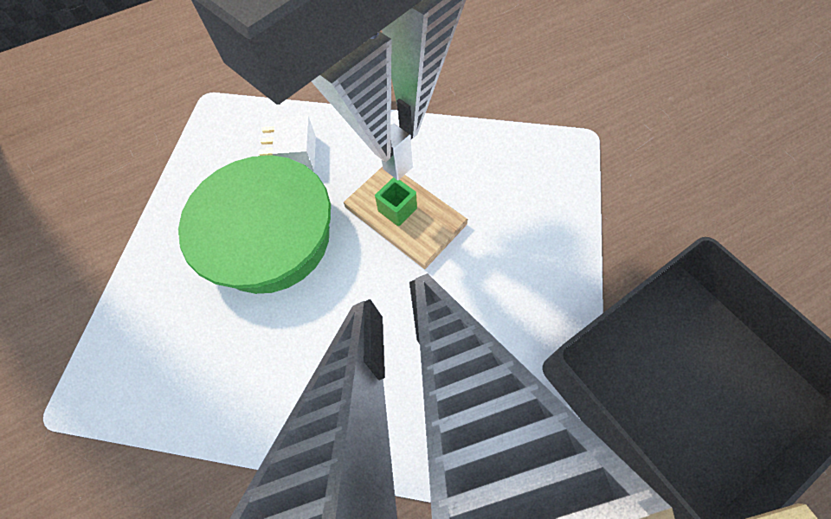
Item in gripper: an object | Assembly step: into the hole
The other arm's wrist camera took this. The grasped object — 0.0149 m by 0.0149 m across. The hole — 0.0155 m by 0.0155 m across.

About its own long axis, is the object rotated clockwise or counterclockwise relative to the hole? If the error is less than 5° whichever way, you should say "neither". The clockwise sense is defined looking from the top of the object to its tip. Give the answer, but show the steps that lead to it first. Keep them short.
Across its tip, its midline runs from (390,174) to (405,162)
Matched to the hole, that would run from (391,174) to (404,161)
So it's rolled about 2° clockwise
Answer: neither
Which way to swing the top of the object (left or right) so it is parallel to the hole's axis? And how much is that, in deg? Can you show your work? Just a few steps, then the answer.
Tip at (398,168)
30 mm back along its center line: (393,137)
If it were straight, that would be at (394,137)
The difference has a component of 0.5 px left
At about 1.67 px/mm, that's 0.5 / 1.67 = 0.3 mm
Its top leans asin(0.3 / 30) = 1° that way, so its tip points right
Answer: 1° right
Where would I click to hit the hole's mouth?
(395,193)
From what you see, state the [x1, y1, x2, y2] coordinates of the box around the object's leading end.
[383, 156, 412, 180]
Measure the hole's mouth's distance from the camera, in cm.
31.4 cm
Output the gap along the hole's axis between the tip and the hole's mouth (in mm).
27.4
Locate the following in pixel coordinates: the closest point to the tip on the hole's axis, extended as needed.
(392,170)
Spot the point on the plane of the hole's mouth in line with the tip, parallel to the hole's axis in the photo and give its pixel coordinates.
(400,191)
